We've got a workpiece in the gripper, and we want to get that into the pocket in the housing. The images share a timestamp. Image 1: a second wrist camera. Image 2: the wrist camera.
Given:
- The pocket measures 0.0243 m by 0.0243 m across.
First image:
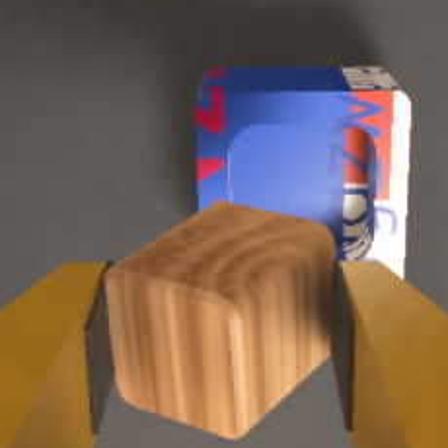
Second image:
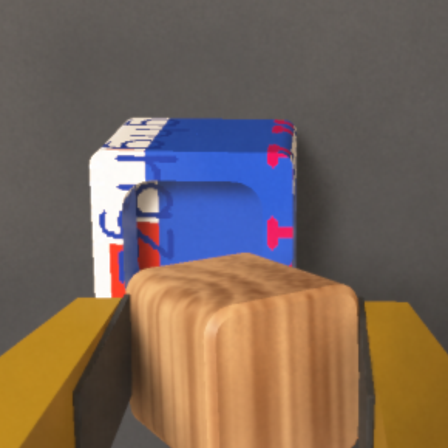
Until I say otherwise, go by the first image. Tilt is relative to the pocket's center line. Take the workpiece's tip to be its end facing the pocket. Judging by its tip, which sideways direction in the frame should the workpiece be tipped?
Left
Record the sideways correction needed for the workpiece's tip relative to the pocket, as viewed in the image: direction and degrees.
Left, 34°
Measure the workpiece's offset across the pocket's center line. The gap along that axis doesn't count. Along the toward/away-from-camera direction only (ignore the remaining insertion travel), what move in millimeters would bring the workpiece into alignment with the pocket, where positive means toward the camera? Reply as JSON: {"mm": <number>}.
{"mm": 0.7}
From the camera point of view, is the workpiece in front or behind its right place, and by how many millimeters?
Behind, 0.7 mm
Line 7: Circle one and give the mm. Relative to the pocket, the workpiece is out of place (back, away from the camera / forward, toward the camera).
Back, away from the camera, 0.7 mm
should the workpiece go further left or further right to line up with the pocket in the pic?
further right
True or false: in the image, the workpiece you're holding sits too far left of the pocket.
True
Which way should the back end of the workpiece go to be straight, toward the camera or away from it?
Toward the camera, by 5°.
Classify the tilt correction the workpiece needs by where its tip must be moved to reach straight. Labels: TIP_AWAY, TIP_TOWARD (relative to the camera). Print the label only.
TIP_AWAY
